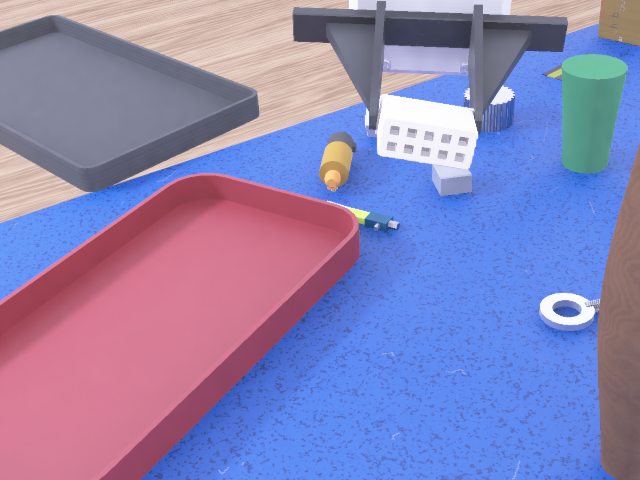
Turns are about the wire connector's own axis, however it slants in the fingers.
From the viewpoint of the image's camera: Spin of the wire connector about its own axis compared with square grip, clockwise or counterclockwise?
clockwise
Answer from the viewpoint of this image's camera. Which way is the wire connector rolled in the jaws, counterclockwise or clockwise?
clockwise
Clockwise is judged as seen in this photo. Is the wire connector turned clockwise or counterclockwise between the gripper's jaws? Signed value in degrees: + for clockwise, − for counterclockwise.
7.9
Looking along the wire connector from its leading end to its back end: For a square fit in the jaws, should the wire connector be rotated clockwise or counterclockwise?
counterclockwise
